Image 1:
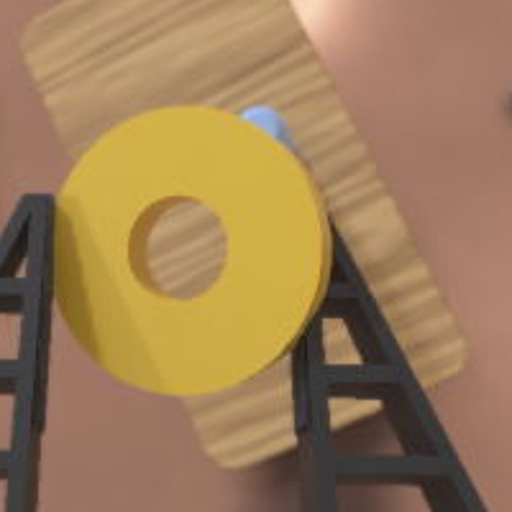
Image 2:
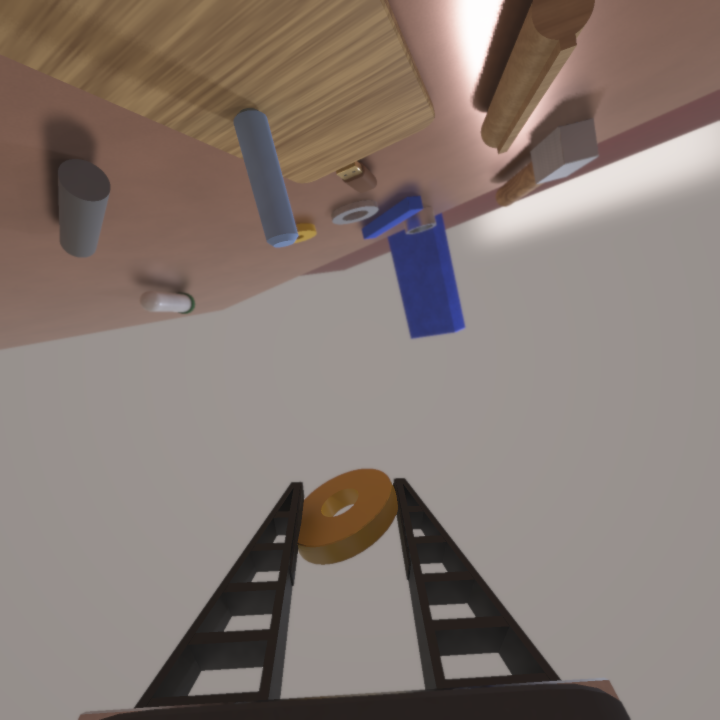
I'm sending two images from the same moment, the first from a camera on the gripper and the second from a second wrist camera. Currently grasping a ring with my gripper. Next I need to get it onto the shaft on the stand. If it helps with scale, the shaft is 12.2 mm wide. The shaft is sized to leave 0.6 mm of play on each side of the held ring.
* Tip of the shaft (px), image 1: (258, 130)
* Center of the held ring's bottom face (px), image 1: (193, 251)
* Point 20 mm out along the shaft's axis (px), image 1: (248, 116)
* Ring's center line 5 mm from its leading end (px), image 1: (180, 248)
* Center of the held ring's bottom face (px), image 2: (339, 501)
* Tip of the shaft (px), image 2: (284, 244)
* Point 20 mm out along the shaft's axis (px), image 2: (298, 295)
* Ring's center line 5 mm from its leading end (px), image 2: (345, 514)
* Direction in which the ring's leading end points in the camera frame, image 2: [-0.39, -0.90, -0.18]
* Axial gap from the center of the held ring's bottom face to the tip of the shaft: 90.3 mm
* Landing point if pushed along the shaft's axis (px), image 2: (261, 224)
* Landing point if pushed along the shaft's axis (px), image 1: (263, 256)
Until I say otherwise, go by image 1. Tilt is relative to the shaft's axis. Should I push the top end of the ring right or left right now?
Right
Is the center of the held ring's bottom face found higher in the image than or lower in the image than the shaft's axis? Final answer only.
Lower
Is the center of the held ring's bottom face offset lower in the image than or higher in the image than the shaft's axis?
Lower
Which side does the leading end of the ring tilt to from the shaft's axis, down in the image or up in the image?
Down
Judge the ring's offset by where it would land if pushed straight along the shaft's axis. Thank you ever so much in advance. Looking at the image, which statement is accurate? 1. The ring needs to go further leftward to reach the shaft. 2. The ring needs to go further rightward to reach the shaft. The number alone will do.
1
